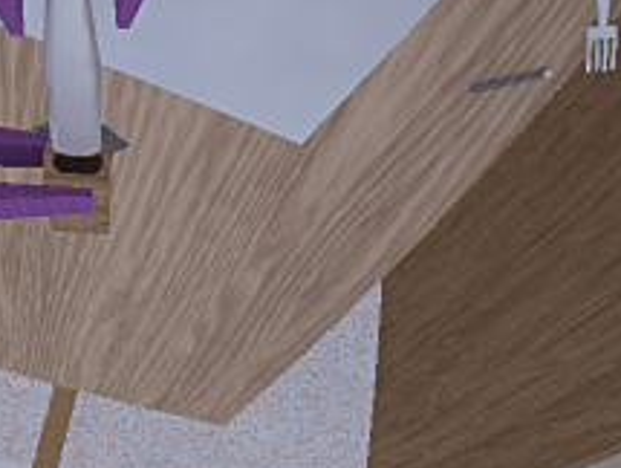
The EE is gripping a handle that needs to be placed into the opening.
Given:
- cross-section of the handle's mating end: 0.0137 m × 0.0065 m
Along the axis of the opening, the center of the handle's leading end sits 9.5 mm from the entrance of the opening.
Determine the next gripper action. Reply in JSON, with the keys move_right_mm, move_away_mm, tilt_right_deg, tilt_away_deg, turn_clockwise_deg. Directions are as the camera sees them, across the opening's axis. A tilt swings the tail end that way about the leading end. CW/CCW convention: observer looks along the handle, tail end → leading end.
{"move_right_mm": 0.0, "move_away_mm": 0.1, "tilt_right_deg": 0, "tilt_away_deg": 0, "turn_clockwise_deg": 0}
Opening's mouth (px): (77, 161)
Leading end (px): (77, 149)
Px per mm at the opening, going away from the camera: 3.2
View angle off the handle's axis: 23°
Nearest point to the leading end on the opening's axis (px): (77, 148)
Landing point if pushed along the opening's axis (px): (77, 162)
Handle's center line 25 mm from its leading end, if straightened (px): (74, 109)
